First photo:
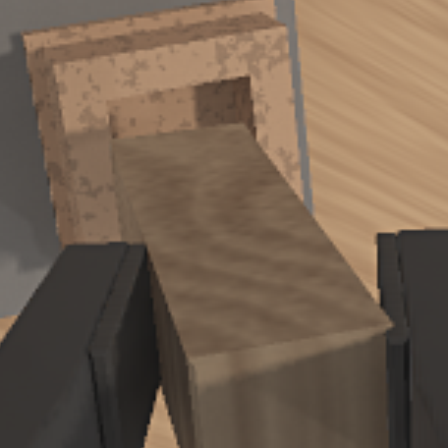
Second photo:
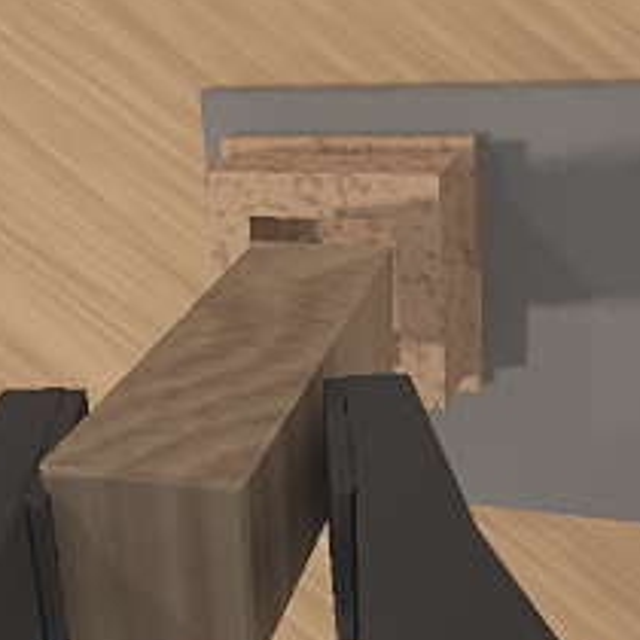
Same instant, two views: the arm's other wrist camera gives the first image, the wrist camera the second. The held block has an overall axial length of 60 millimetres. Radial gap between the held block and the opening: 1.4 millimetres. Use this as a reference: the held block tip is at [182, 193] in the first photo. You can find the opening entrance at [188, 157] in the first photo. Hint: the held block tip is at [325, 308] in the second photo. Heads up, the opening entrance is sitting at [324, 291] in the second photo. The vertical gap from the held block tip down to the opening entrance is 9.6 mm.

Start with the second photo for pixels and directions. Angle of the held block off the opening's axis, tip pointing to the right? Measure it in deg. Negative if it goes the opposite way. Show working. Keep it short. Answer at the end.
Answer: Tip at [325, 308]
50 mm back along its center line: [191, 507]
If it were straight, that would be at [142, 505]
The difference has a component of 48.5 px to the right
At about 10.57 px/mm, that's 48.5 / 10.57 = 4.6 mm
Its rear end leans asin(4.6 / 50) = 5° that way, so its tip points to the left
Answer: -5
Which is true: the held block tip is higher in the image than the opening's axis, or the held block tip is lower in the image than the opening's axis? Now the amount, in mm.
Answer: 1.6 mm higher
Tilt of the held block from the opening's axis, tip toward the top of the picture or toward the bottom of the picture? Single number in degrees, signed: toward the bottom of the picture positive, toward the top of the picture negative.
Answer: +1
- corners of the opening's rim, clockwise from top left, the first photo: [105, 100], [250, 75], [264, 210], [128, 239]
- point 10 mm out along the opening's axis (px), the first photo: [208, 179]
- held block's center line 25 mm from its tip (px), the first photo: [218, 268]
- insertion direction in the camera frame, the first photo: [-0.36, -0.33, 0.87]
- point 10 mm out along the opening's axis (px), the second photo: [298, 317]
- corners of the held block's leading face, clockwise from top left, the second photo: [260, 243], [389, 249], [390, 373], [266, 364]
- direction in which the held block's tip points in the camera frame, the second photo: [0.27, -0.38, 0.88]
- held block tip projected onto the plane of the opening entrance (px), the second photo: [349, 283]
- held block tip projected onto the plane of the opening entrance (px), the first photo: [164, 171]
